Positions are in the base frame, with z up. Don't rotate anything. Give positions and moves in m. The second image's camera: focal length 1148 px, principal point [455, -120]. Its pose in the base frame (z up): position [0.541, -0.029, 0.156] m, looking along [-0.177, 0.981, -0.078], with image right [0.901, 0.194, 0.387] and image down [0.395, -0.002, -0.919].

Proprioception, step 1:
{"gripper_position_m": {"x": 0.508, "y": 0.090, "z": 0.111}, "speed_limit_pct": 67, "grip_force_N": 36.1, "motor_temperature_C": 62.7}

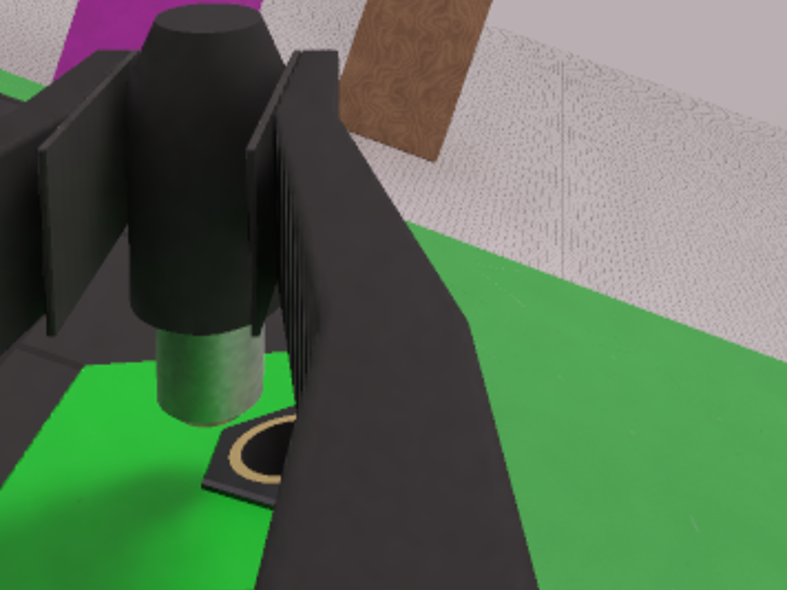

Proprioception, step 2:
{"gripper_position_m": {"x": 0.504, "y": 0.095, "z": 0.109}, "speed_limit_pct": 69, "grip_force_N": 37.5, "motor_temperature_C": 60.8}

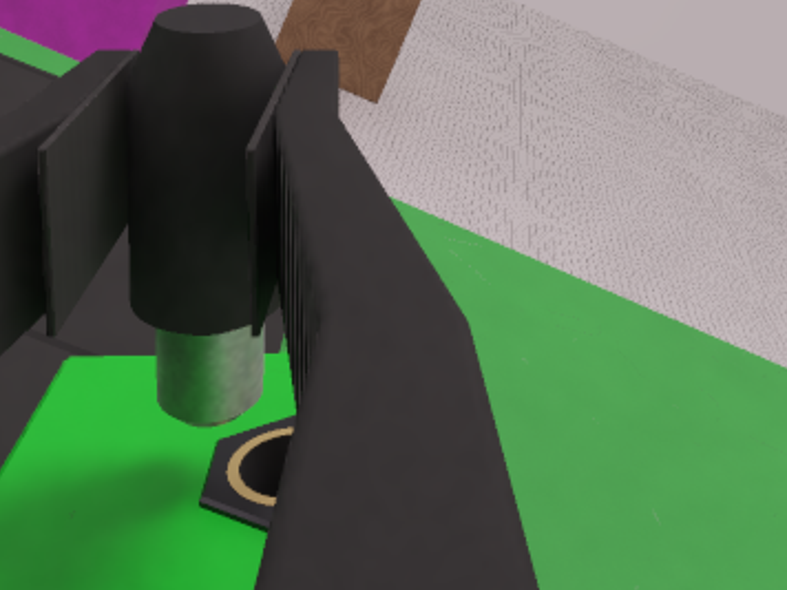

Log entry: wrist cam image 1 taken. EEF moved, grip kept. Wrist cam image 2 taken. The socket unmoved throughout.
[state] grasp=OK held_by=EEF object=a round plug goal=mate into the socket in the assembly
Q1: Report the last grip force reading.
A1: 37.5 N

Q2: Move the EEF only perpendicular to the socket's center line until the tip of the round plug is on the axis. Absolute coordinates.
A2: {"x": 0.513, "y": 0.096, "z": 0.113}

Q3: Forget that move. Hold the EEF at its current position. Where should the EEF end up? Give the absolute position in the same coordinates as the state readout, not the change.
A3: {"x": 0.504, "y": 0.095, "z": 0.109}

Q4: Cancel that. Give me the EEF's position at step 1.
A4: {"x": 0.508, "y": 0.090, "z": 0.111}
